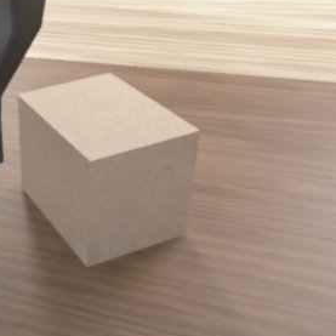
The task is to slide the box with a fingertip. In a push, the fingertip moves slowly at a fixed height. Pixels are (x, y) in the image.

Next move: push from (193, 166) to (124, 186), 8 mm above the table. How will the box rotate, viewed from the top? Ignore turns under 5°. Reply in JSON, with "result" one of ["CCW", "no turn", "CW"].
{"result": "no turn"}

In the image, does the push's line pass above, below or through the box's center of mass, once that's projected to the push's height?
Through it

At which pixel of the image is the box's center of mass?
(99, 162)

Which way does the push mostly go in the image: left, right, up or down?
left
